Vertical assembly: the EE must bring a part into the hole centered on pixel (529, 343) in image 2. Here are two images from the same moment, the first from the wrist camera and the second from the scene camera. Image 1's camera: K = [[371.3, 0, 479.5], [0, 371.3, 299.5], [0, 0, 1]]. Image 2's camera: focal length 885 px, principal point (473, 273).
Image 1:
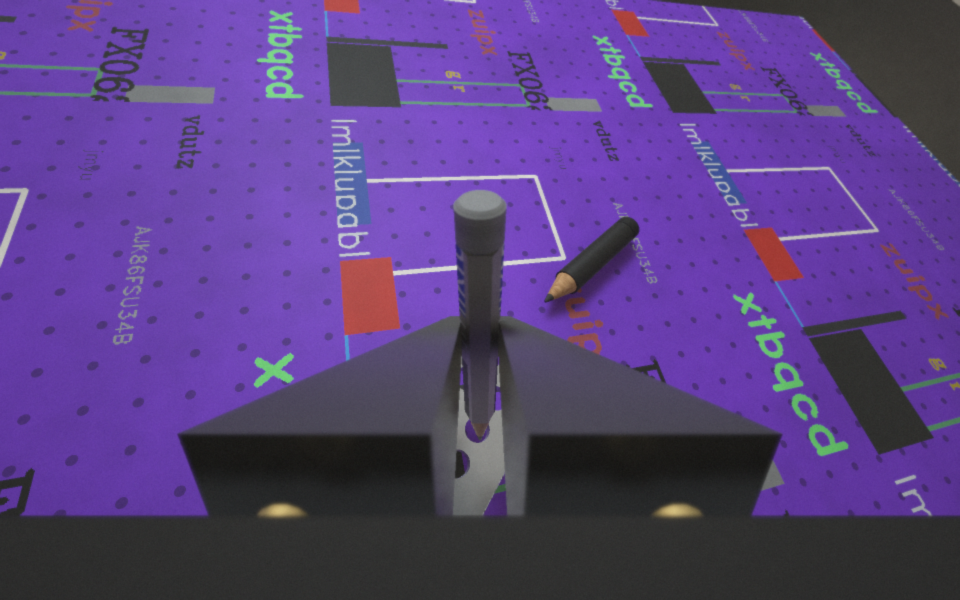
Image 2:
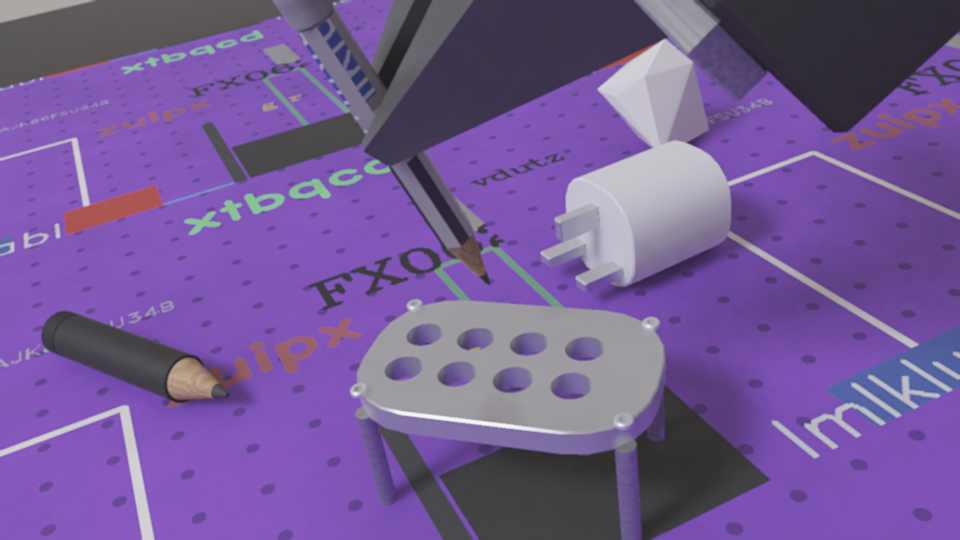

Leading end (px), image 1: (480, 439)
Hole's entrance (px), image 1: (457, 463)
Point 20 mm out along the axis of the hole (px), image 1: (464, 460)
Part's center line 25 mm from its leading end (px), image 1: (480, 401)
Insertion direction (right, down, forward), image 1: [-0.18, 0.44, 0.88]
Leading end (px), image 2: (488, 283)
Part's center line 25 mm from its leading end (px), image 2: (446, 218)
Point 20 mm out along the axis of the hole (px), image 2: (520, 279)
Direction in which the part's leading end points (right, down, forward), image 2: [0.41, 0.62, 0.67]
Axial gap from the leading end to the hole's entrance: 17.4 mm
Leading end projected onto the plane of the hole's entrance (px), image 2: (497, 338)
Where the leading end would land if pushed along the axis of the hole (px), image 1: (472, 443)
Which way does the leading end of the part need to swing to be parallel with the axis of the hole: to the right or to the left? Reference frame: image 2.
Left
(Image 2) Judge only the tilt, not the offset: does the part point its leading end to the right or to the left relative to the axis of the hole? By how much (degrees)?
17° right
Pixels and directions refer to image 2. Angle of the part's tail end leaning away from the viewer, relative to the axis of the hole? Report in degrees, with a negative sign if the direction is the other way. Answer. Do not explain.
-14
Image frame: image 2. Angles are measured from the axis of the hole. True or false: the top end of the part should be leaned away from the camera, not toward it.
True
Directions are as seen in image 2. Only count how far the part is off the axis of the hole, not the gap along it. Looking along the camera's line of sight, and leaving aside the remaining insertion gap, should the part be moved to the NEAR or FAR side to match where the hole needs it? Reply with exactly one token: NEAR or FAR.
NEAR
